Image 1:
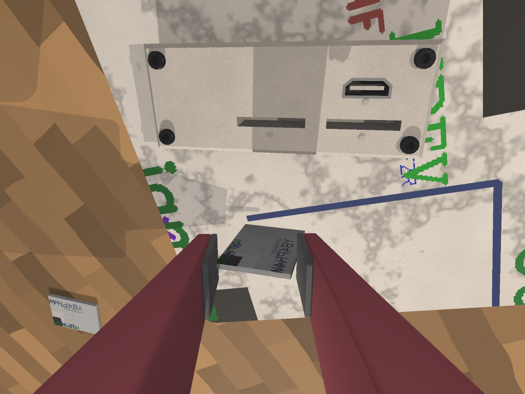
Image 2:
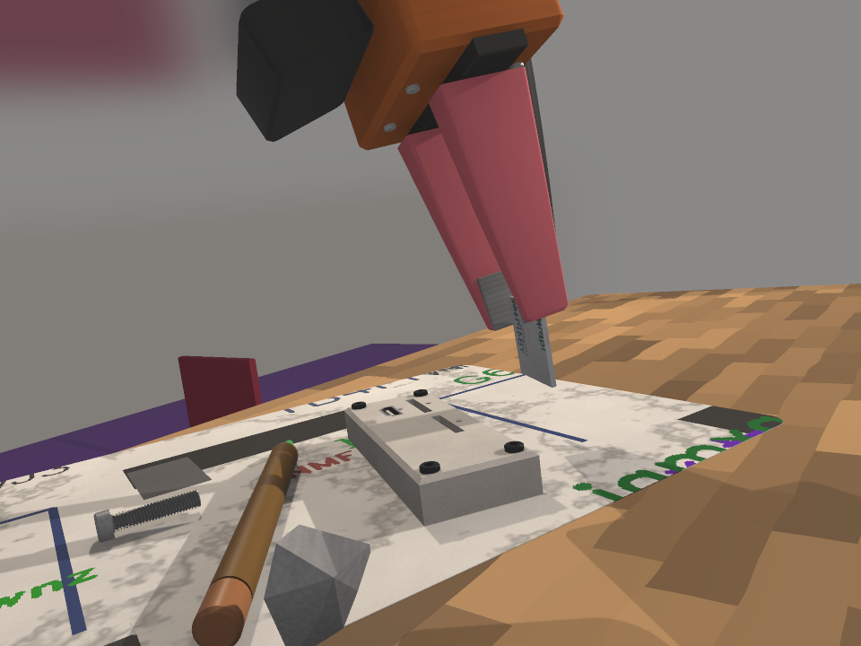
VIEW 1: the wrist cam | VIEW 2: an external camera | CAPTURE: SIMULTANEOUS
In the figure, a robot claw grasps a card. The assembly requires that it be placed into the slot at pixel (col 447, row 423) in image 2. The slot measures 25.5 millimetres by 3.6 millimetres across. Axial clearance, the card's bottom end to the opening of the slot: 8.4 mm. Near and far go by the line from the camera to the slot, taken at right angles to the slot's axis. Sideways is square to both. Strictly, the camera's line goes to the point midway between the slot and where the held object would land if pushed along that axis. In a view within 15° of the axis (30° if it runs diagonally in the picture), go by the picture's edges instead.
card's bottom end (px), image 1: (274, 229)
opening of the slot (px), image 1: (270, 122)
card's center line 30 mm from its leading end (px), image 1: (253, 267)
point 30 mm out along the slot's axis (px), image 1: (254, 143)
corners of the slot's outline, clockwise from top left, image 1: (236, 116), (305, 118), (304, 128), (237, 126)
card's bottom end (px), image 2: (538, 379)
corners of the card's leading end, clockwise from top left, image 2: (521, 373), (525, 371), (556, 386), (551, 388)
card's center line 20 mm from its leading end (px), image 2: (530, 330)
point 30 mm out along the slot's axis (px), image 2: (437, 343)
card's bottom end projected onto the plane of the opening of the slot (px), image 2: (540, 400)
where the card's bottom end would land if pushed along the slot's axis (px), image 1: (277, 219)

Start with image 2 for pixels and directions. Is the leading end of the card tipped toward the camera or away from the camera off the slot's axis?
away

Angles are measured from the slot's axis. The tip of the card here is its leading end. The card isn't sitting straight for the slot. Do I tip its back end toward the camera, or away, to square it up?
Away

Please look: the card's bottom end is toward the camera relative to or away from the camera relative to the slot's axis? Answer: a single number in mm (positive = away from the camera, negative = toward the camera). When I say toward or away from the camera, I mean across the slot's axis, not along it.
18.7

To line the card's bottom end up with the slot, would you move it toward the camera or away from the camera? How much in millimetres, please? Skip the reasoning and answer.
toward, 18.7 mm

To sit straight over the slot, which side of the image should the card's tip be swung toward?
Left

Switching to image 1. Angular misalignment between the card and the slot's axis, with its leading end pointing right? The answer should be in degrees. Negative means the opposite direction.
6.1

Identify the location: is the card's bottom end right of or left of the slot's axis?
right

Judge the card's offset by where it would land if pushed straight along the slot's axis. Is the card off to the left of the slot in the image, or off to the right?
It's off to the right.
